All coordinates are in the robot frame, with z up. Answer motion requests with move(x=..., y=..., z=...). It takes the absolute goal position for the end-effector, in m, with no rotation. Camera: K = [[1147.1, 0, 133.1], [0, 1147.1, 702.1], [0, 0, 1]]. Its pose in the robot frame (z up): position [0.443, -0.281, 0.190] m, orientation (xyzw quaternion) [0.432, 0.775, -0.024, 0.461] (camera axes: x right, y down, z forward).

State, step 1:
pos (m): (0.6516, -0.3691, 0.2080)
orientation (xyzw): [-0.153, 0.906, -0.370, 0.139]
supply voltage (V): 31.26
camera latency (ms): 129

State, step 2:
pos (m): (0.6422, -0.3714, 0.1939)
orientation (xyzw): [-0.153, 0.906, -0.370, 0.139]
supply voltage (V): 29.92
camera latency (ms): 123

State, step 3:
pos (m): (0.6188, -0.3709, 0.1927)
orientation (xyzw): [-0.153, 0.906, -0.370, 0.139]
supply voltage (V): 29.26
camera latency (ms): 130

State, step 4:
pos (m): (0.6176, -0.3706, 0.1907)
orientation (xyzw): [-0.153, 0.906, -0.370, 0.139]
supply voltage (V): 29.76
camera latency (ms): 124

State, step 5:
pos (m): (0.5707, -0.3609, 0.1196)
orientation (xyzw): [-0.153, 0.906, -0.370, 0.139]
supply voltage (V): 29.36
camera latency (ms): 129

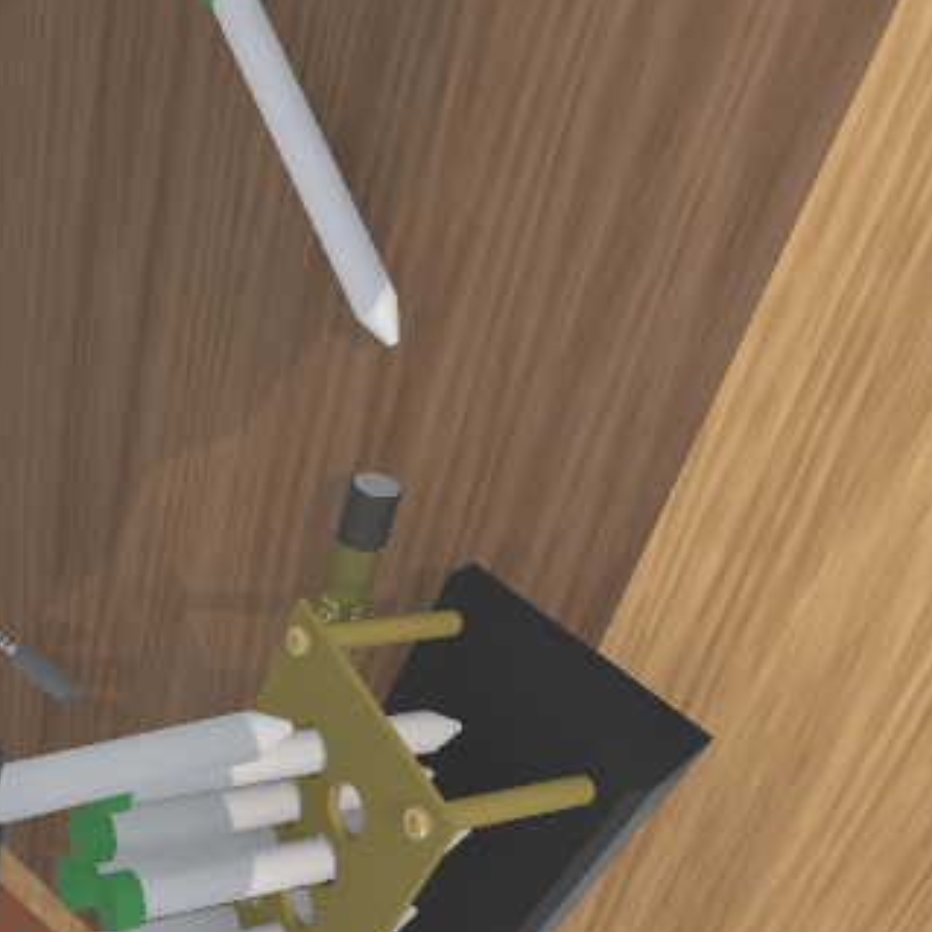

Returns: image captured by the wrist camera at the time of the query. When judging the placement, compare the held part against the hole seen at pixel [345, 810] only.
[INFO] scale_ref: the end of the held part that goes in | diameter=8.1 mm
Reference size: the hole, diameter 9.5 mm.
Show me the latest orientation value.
[-0.153, 0.906, -0.370, 0.139]
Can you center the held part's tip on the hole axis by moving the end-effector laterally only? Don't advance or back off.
move(x=0.5896, y=-0.3557, z=0.1215)
